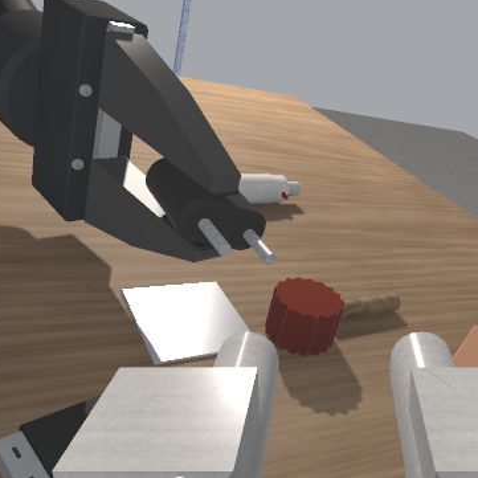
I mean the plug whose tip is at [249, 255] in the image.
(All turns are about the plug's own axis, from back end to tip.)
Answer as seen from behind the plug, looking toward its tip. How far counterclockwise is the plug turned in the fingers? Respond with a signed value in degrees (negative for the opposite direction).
15.1
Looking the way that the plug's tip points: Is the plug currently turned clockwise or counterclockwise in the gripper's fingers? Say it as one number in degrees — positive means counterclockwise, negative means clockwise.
15.1
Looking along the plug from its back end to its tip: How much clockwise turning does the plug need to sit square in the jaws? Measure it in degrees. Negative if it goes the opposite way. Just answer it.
15.1
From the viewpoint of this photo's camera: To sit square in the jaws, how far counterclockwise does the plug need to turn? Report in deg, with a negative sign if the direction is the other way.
15.1
